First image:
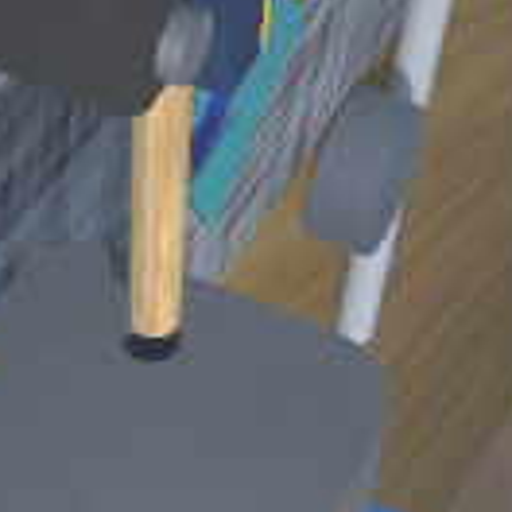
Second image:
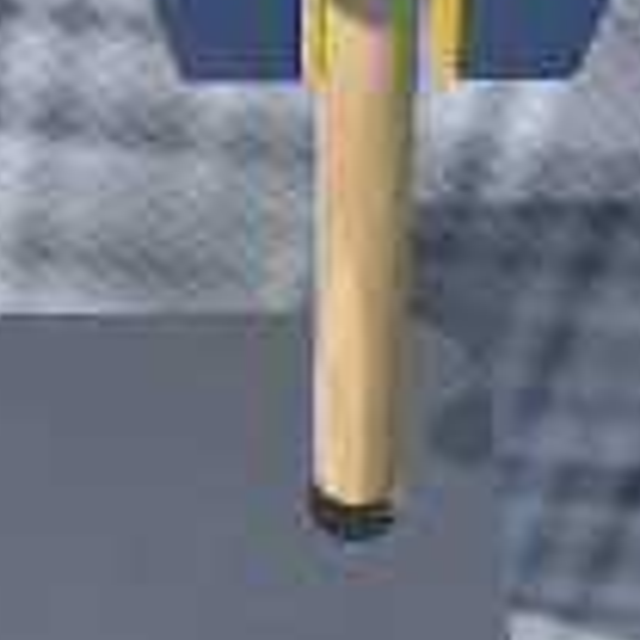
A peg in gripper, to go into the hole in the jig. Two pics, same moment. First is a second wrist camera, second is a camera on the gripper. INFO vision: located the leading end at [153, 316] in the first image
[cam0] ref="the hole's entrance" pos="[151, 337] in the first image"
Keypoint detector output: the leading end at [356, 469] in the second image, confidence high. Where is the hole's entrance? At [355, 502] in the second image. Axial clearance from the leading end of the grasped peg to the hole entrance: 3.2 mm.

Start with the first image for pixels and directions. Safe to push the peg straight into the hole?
Yes. It's lined up and straight, so slide it straight in.
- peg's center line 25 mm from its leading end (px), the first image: [161, 120]
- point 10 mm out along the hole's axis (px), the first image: [154, 266]
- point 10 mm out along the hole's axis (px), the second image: [359, 390]
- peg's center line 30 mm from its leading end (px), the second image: [367, 87]
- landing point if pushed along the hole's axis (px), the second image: [355, 503]
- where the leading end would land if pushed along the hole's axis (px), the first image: [152, 337]
